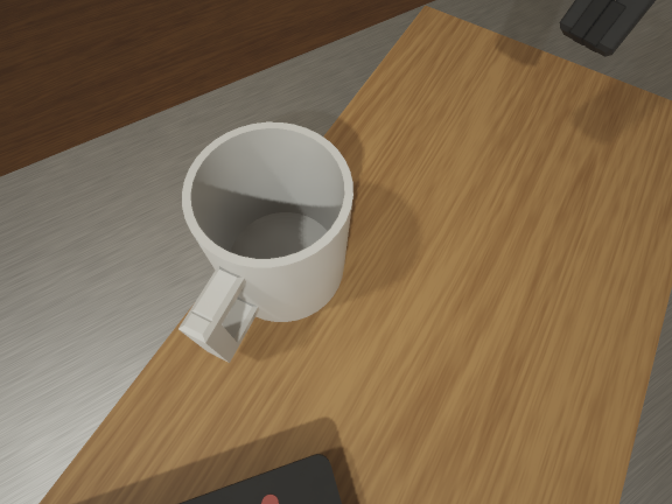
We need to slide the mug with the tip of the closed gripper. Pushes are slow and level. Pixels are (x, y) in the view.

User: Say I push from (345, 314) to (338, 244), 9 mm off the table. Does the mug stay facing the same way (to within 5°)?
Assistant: No.
